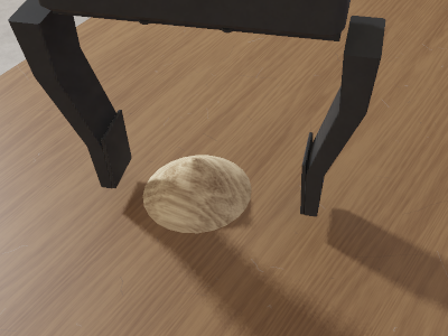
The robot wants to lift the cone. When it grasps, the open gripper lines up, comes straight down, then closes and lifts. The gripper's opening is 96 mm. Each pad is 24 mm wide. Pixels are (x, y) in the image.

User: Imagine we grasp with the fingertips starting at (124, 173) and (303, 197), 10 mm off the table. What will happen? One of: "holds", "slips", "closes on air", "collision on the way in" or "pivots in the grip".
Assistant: slips
